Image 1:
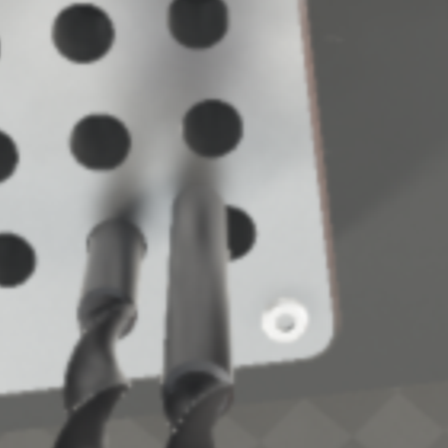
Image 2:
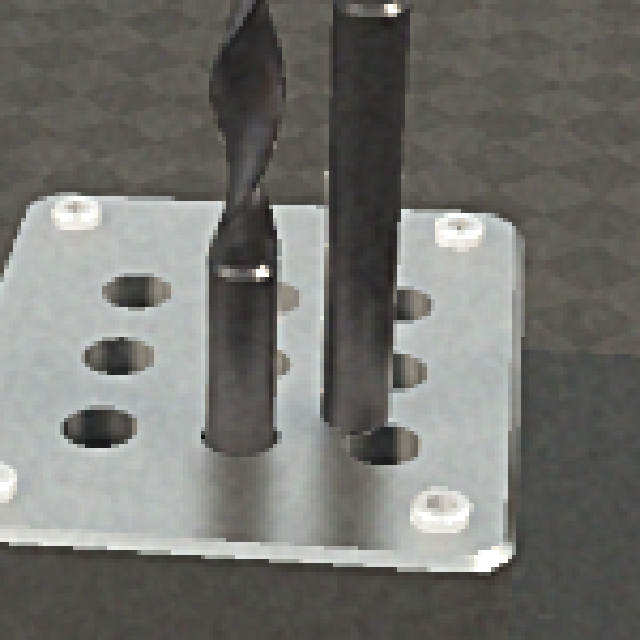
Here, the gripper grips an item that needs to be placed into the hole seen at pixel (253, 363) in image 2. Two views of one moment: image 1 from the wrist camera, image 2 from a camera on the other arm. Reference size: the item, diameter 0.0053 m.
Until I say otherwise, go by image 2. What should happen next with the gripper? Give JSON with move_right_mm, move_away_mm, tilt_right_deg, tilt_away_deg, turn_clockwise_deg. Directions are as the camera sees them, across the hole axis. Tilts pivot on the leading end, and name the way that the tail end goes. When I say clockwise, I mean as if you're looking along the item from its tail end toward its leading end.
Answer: {"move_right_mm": -7.9, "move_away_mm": 8.3, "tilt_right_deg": 1, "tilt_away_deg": 1, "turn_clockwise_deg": 0}
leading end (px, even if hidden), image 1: [198, 208]
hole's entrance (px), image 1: [99, 142]
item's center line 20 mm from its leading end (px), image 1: [198, 306]
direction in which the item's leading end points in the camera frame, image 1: [0.01, -0.29, 0.96]
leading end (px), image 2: [354, 419]
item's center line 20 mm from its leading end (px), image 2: [364, 179]
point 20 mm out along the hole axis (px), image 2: [259, 127]
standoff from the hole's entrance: 0.2 mm
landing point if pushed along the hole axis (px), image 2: [354, 421]
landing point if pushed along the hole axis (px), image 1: [198, 207]
